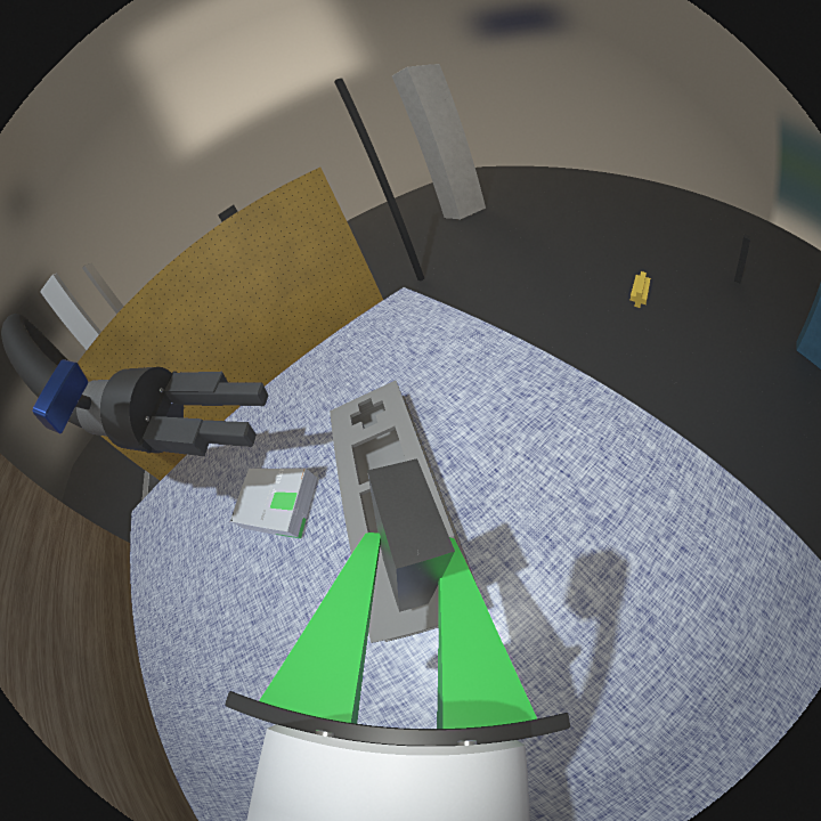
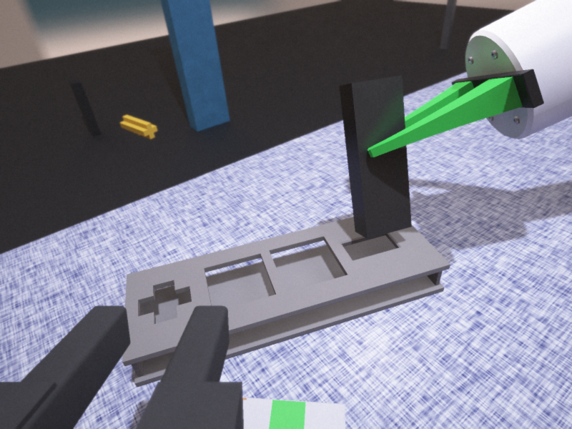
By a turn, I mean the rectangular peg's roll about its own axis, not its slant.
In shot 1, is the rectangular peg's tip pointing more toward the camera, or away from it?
away
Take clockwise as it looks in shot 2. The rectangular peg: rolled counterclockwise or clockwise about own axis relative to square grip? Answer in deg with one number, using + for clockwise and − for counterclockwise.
-20.6
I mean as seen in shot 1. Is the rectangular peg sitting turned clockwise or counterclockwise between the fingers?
counterclockwise
